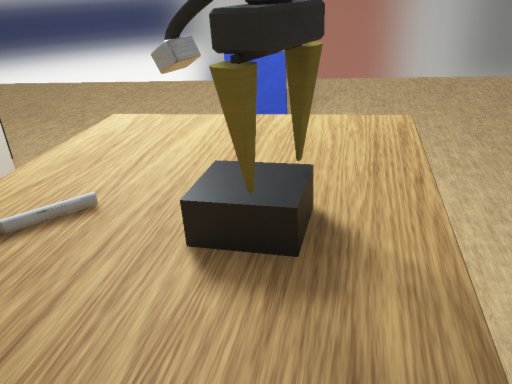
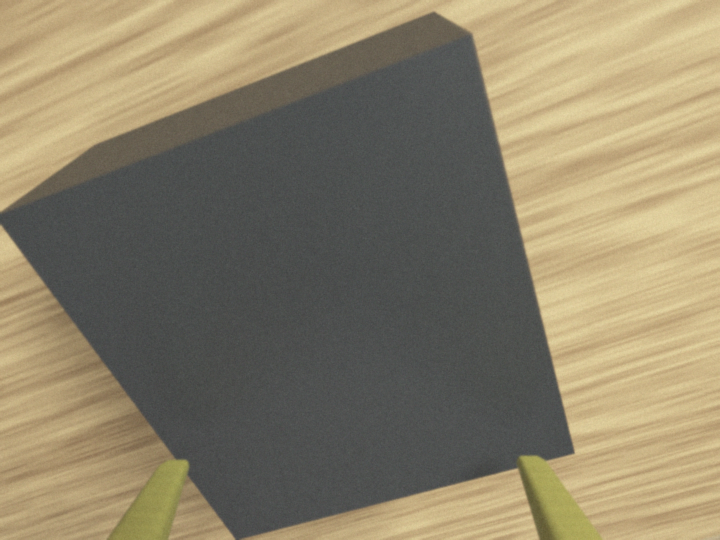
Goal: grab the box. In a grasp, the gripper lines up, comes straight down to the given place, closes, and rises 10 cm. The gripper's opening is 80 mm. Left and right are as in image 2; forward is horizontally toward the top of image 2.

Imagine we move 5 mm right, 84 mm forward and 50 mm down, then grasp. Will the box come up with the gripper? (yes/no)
no
